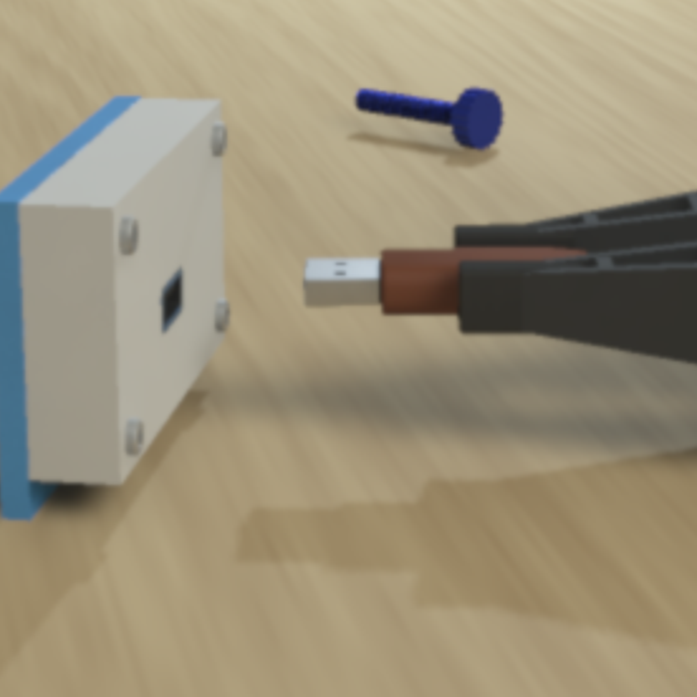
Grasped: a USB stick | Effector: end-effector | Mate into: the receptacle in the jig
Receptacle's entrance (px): x=172, y=300
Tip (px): x=304, y=282
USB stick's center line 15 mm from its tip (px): x=399, y=281
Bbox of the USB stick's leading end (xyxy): [303, 258, 305, 306]
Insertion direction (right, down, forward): [-0.98, -0.04, 0.19]
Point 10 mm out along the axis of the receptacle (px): x=235, y=302
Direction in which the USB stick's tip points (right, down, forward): [-1.00, 0.01, 0.05]
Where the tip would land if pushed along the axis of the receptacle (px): x=186, y=277
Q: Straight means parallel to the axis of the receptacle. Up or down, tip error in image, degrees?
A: Down 2.8°
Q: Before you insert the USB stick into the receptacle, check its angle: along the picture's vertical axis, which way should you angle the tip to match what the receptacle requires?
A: Up
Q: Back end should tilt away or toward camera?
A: toward
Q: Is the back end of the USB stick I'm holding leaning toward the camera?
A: No.
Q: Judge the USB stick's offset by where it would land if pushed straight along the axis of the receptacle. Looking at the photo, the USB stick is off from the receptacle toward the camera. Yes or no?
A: No
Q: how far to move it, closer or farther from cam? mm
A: closer, 9.4 mm
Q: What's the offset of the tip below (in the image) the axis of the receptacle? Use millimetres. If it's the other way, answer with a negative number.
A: -3.6
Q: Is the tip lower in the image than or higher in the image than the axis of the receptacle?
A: Higher
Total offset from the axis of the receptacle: 10.1 mm
